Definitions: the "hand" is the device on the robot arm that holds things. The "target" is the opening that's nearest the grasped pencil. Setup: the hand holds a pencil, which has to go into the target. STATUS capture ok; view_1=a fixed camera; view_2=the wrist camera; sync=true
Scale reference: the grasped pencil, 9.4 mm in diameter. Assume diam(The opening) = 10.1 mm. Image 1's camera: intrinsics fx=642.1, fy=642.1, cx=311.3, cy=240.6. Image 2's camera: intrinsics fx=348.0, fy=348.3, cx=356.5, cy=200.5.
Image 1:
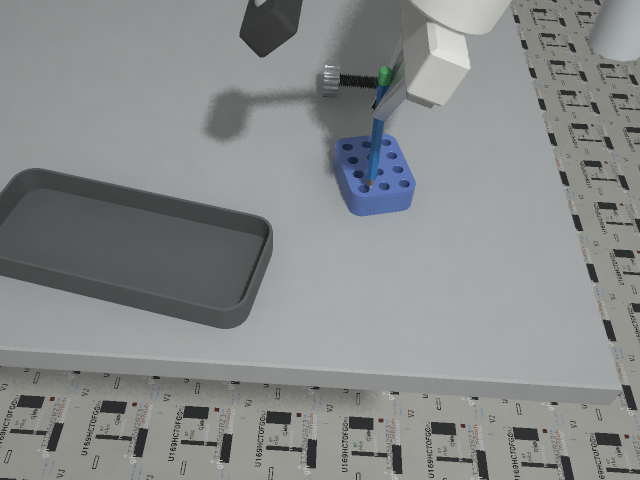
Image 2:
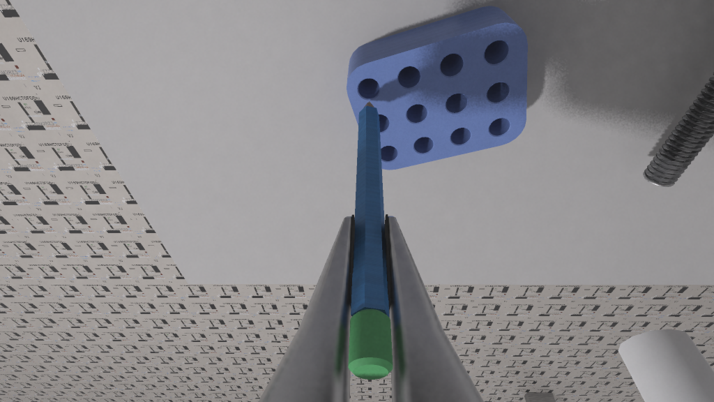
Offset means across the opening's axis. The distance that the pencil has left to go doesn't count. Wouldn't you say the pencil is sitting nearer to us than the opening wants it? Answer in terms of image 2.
No
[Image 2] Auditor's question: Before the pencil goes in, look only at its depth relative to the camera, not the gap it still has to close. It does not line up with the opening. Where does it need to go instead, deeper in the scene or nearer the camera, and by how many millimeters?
Nearer the camera, 6 mm
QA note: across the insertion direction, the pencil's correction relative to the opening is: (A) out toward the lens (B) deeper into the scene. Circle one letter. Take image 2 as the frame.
A
